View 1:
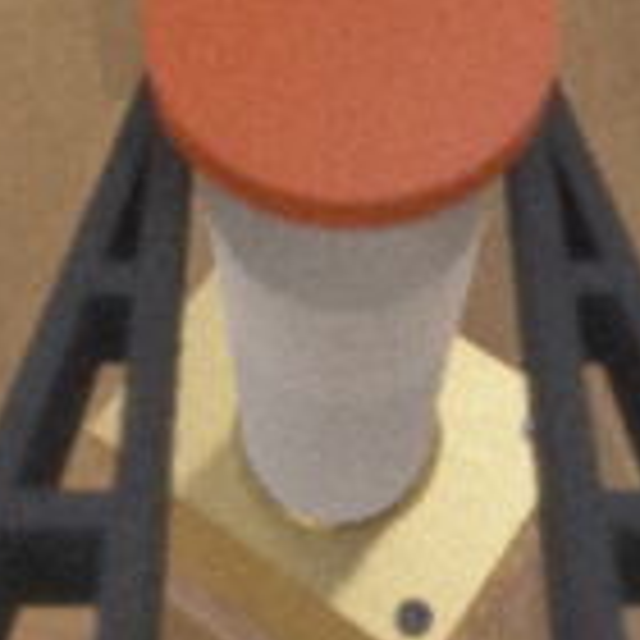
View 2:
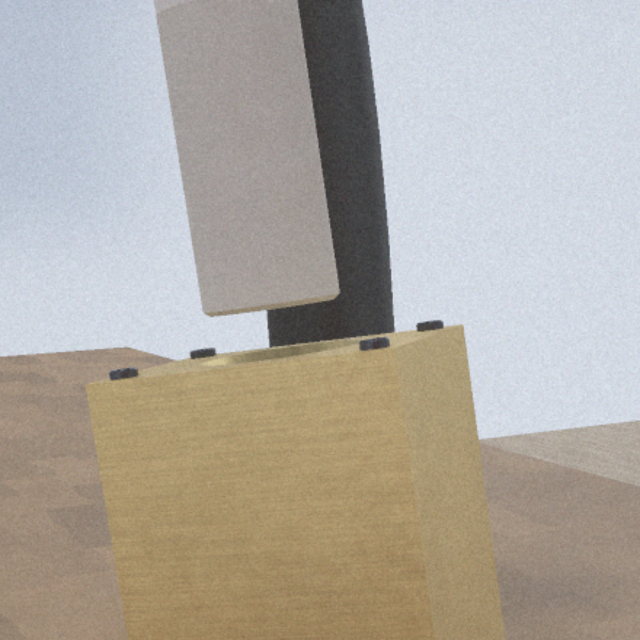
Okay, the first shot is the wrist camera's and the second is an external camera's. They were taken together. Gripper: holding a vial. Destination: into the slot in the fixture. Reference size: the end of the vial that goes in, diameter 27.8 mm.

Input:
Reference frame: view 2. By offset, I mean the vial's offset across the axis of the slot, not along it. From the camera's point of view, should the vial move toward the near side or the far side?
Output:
Toward the near side.
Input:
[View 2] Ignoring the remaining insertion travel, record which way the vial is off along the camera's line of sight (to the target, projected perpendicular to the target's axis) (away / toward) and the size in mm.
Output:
Away, 2.2 mm
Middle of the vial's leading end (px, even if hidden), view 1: x=336, y=431
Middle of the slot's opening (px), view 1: x=336, y=433
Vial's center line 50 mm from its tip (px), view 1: x=341, y=314
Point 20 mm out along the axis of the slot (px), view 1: x=338, y=394
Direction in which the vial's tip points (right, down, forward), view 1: [0.00, 0.46, 0.89]
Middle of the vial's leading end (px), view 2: x=272, y=307
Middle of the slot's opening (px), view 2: x=280, y=352
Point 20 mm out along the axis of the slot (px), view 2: x=265, y=253
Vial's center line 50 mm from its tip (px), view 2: x=234, y=55
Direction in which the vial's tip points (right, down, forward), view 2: [0.14, 0.98, 0.12]
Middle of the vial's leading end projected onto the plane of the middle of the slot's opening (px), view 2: x=279, y=352
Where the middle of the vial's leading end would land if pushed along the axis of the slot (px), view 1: x=336, y=447
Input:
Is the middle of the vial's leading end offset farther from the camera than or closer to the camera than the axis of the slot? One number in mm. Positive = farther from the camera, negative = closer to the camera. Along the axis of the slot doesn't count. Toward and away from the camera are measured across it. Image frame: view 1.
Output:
-2.2
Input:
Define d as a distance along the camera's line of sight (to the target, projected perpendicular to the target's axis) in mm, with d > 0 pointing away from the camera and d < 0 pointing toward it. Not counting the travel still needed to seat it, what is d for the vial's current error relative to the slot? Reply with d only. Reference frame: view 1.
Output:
-2.2
